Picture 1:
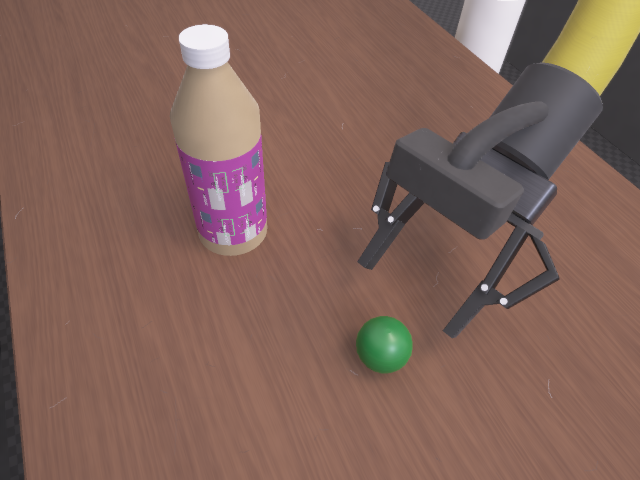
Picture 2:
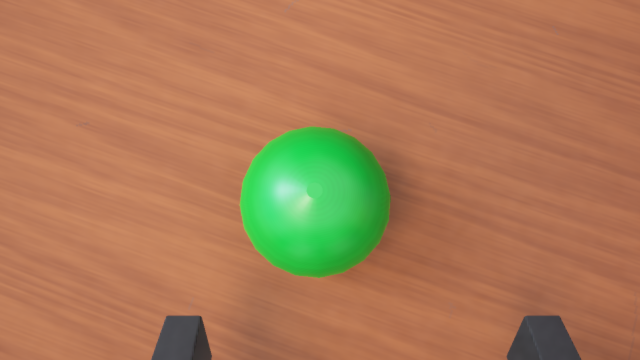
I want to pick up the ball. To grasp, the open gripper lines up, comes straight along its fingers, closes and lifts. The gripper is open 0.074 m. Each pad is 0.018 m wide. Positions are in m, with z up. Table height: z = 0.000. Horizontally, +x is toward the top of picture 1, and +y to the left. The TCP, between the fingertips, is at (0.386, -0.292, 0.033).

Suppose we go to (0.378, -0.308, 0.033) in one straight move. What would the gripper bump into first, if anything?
Nothing
